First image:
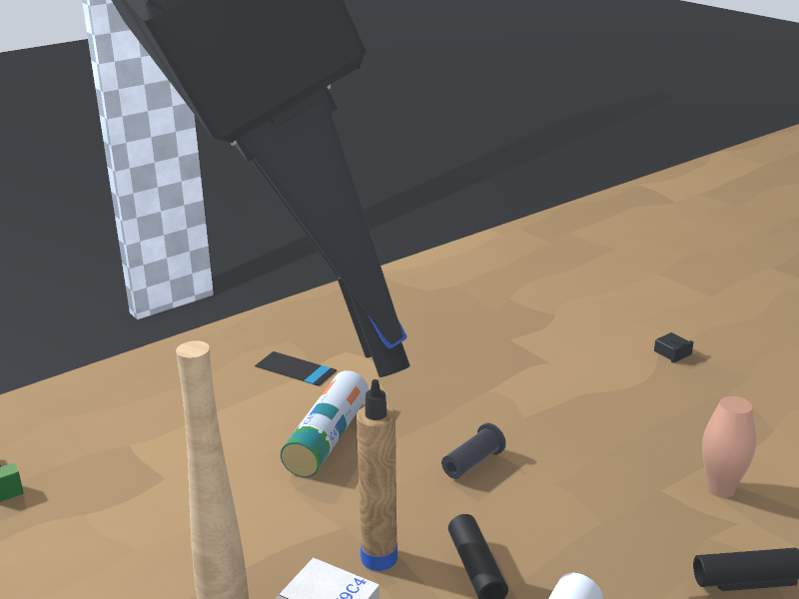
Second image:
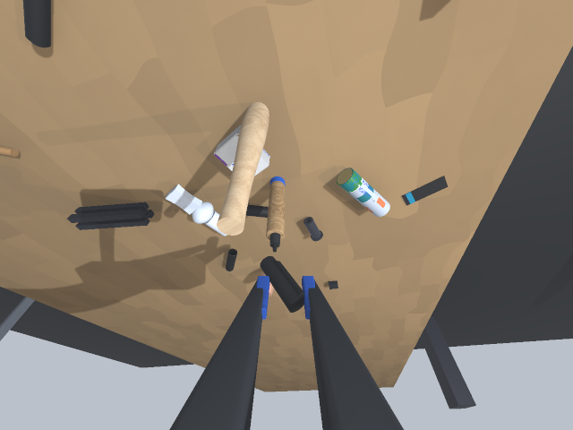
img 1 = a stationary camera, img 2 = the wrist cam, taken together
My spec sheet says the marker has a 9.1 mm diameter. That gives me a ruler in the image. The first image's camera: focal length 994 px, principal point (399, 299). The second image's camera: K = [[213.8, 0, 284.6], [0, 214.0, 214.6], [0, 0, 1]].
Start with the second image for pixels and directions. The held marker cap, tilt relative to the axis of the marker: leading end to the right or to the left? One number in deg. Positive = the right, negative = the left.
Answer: -30

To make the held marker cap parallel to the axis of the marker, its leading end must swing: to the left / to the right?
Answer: right

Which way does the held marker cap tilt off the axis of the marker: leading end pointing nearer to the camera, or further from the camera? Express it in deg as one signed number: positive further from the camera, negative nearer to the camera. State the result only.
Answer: 13

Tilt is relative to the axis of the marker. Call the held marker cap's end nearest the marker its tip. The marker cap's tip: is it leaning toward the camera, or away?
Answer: away

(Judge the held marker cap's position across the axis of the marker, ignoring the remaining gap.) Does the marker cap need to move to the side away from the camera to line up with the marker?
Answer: No

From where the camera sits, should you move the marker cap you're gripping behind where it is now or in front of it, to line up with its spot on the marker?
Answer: In front

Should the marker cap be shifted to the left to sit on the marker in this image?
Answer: No

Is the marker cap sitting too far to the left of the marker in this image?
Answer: Yes

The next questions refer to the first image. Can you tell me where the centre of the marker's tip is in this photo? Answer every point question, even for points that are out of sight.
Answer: (375, 381)

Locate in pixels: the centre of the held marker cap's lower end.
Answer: (394, 371)

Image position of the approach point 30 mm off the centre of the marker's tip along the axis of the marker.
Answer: (373, 315)

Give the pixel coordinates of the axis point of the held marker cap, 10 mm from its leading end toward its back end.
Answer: (386, 348)

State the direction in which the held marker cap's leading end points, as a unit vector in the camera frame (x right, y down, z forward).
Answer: [0.34, 0.94, 0.02]

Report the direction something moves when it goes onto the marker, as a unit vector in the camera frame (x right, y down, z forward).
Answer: [0.01, 0.88, 0.47]

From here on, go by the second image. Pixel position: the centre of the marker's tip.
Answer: (274, 251)

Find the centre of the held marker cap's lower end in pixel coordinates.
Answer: (267, 262)

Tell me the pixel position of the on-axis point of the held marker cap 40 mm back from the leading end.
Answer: (294, 301)

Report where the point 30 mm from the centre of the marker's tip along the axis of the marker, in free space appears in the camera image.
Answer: (273, 286)

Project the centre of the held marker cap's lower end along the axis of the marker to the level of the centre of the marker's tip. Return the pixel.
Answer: (267, 255)

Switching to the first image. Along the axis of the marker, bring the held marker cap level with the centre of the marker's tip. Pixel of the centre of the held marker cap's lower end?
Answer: (395, 385)
